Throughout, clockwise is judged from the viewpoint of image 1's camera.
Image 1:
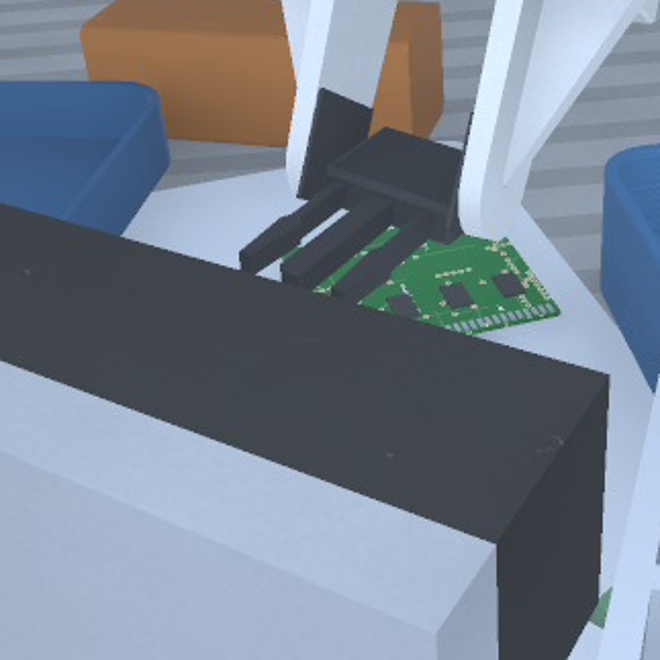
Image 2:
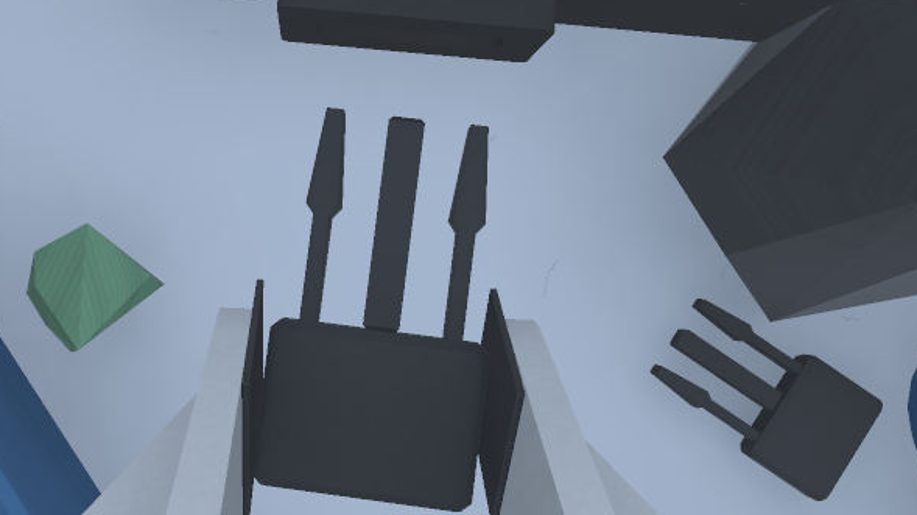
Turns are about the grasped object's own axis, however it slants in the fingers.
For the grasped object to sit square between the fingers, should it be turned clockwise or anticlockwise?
Anticlockwise
